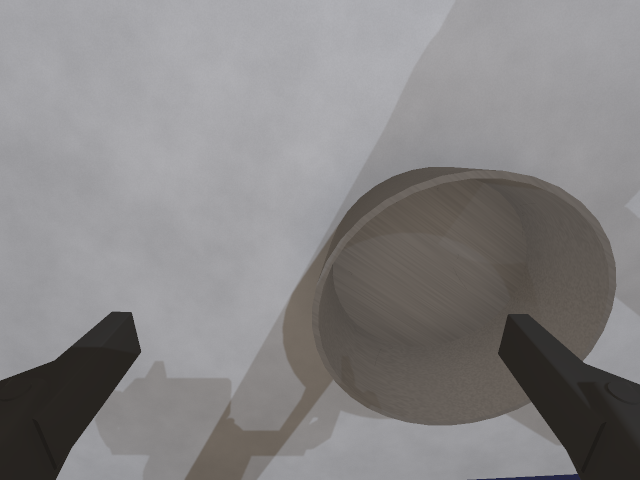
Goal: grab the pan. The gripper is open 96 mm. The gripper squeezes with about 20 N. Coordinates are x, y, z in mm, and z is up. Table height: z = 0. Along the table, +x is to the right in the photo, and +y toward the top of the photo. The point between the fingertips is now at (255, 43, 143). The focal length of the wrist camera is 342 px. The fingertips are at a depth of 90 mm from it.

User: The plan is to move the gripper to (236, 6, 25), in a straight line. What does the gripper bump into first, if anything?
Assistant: Nothing

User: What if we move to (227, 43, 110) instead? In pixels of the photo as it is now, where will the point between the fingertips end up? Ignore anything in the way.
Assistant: (241, 274)

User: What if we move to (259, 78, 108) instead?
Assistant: (333, 173)

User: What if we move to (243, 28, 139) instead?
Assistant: (279, 366)
